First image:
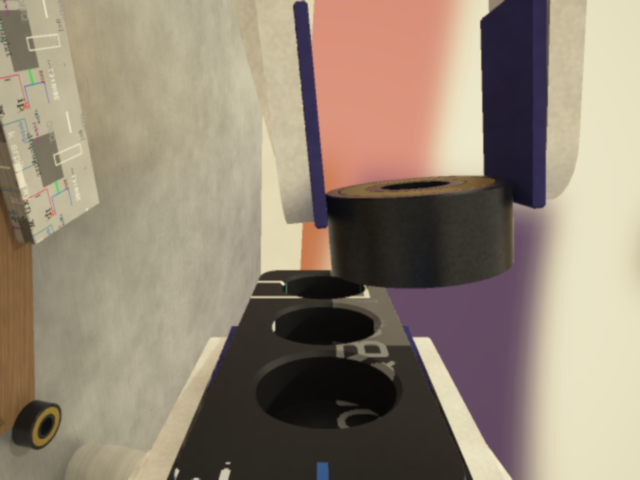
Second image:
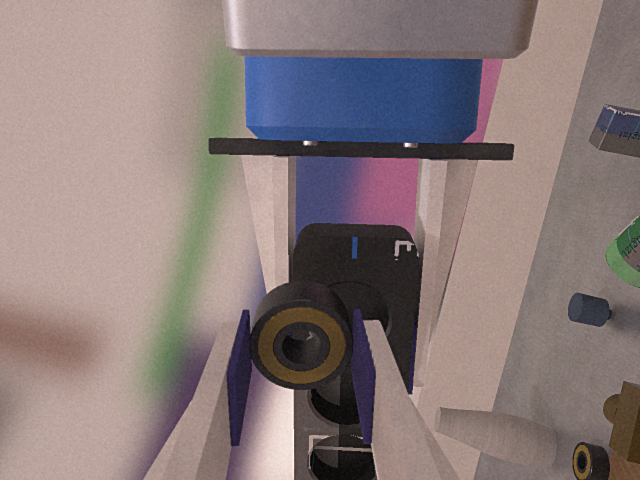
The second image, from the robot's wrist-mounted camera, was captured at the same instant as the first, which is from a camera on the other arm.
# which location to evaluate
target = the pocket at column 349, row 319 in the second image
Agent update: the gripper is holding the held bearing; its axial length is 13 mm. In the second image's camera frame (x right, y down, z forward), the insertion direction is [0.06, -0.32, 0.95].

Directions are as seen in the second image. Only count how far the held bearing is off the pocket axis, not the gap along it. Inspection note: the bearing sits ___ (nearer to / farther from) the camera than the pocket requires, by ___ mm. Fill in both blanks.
Nearer to, 13.4 mm
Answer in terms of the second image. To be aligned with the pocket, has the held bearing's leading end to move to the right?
Yes
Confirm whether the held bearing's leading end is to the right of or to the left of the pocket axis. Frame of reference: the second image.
Left
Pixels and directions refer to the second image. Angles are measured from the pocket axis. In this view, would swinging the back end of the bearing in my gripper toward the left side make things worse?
No
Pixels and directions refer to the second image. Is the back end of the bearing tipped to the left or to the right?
right
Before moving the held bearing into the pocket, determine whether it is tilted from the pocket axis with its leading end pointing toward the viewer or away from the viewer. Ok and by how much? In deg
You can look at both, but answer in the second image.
0°
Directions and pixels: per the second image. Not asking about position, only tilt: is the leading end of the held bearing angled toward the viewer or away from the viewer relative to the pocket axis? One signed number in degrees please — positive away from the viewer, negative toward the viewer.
0
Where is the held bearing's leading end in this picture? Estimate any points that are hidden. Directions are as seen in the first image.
[418, 261]
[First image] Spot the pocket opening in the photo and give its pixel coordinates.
[326, 383]
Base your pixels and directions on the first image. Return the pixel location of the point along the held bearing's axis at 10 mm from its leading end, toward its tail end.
[415, 202]
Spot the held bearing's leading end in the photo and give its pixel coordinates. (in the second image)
[301, 324]
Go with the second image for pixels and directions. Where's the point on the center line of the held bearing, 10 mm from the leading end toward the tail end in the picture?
[301, 341]
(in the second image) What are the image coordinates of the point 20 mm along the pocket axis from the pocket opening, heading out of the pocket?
[349, 347]
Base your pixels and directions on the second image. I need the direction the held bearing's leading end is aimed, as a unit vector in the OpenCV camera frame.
[-0.04, -0.33, 0.94]
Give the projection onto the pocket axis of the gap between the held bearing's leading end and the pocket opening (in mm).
30.7 mm
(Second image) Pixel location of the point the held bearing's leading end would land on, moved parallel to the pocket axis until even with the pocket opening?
[309, 284]
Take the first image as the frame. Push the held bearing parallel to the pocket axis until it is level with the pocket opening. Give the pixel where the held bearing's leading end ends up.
[411, 422]
